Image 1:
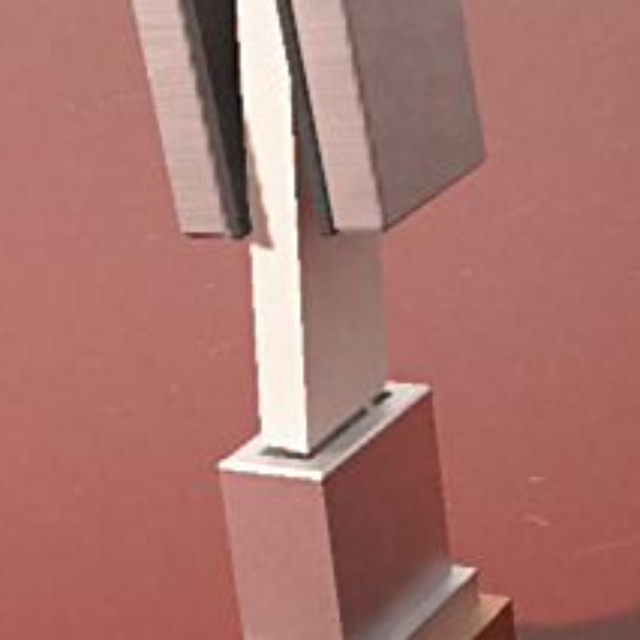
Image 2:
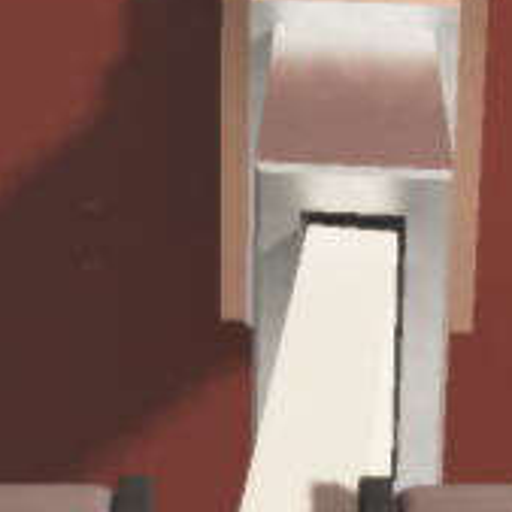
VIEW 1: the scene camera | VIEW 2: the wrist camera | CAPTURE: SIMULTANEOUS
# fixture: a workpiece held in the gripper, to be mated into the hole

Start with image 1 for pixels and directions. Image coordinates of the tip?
x=325, y=419
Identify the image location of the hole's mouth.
x=327, y=422
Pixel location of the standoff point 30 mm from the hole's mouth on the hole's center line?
x=290, y=145
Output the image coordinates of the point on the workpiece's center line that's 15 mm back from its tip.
x=319, y=285
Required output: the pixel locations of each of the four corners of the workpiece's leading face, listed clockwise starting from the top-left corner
x=269, y=446, x=344, y=387, x=379, y=393, x=305, y=453
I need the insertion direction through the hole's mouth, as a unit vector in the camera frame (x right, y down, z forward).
[0.13, 0.93, 0.36]
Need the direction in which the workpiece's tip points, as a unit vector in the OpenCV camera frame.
[0.05, 0.91, 0.40]
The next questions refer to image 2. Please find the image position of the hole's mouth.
x=349, y=348
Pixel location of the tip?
x=351, y=352
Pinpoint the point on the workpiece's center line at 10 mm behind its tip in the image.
x=334, y=465
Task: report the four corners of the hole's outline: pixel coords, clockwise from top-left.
x=300, y=210, x=406, y=215, x=397, y=481, x=295, y=474
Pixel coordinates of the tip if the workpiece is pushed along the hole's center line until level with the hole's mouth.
x=351, y=348
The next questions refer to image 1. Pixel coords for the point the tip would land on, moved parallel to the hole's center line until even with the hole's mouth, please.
x=326, y=422
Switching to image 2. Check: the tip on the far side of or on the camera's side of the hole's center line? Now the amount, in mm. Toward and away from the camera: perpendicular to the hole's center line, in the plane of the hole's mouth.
0 mm
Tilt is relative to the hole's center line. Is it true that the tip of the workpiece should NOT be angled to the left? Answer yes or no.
no
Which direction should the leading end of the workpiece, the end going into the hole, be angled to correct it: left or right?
left
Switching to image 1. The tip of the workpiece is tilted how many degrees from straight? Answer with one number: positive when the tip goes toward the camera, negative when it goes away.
-3°
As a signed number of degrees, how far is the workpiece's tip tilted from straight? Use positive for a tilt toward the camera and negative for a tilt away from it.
-3°
